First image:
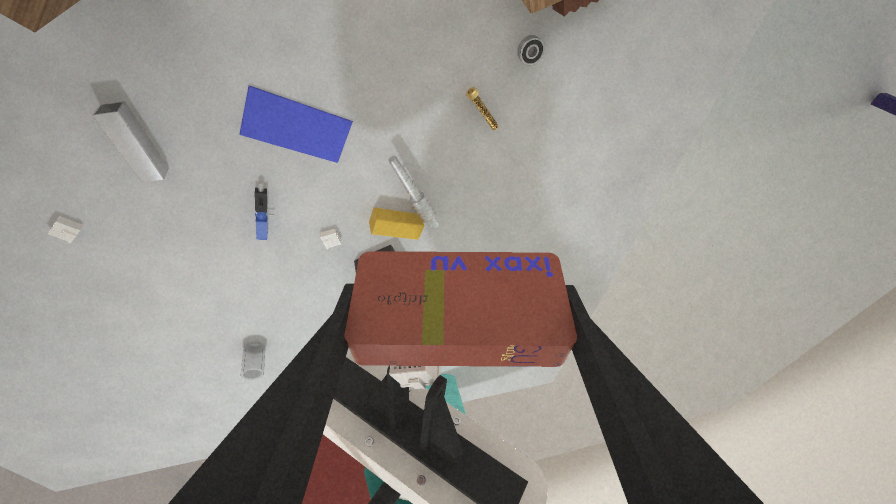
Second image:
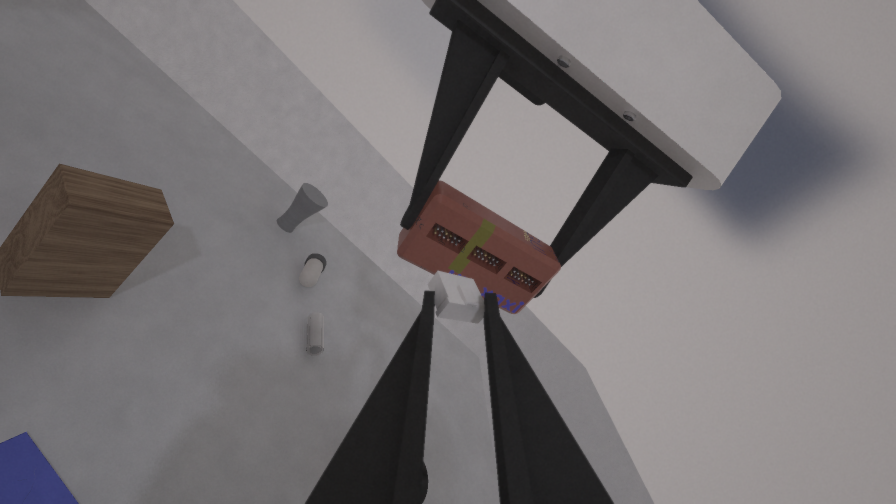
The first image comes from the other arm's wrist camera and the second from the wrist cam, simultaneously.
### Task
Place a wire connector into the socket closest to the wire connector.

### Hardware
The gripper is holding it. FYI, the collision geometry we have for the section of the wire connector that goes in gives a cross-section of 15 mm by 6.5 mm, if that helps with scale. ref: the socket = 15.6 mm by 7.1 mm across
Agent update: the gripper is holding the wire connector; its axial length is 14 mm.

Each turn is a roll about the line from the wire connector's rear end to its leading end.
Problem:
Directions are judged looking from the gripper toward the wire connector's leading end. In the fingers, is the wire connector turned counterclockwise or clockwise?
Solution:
clockwise
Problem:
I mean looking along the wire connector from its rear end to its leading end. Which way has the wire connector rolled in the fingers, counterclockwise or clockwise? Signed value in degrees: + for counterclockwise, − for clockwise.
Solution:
-32
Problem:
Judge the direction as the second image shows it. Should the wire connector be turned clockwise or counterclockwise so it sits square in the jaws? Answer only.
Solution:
counterclockwise
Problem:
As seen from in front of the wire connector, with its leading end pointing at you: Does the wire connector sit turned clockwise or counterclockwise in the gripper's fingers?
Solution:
counterclockwise
